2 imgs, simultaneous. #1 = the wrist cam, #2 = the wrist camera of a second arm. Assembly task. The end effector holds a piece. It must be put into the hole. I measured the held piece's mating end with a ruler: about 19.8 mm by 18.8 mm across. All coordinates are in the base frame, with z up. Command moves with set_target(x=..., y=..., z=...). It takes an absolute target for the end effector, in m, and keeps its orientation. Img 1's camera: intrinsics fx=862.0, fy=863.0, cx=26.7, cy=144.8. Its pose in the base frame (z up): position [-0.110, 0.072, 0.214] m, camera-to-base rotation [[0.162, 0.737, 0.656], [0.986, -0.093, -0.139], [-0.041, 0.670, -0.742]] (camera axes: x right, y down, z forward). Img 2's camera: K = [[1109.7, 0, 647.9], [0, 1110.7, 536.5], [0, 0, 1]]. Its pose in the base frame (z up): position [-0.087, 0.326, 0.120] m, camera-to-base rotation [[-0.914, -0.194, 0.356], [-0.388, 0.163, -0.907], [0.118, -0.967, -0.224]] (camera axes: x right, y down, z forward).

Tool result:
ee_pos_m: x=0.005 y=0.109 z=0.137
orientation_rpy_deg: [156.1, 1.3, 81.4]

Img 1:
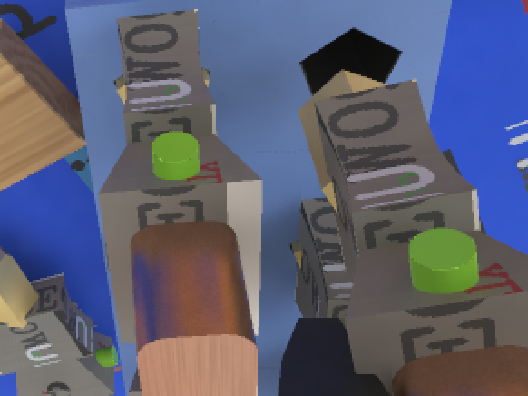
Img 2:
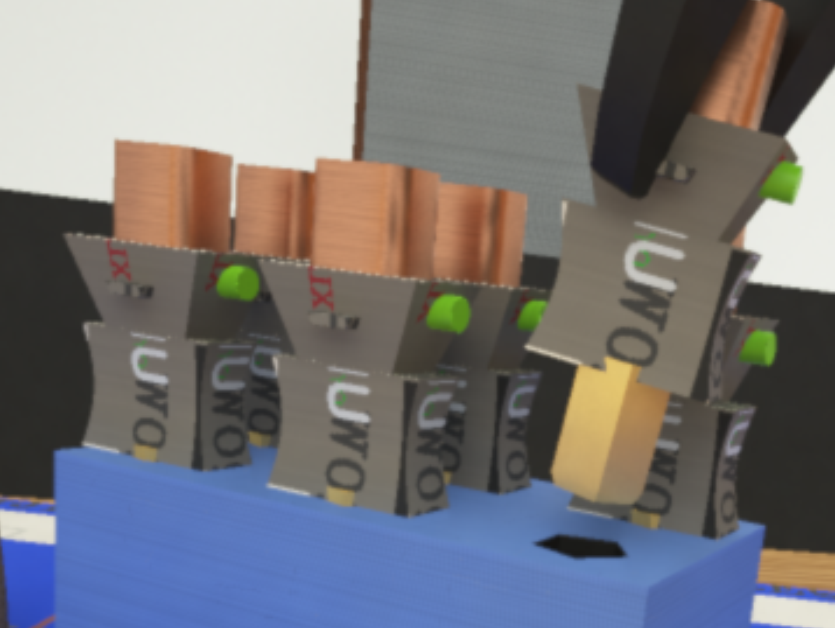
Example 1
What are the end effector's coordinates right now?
x=0.005 y=0.109 z=0.137

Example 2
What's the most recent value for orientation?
[156.1, 1.3, 81.4]
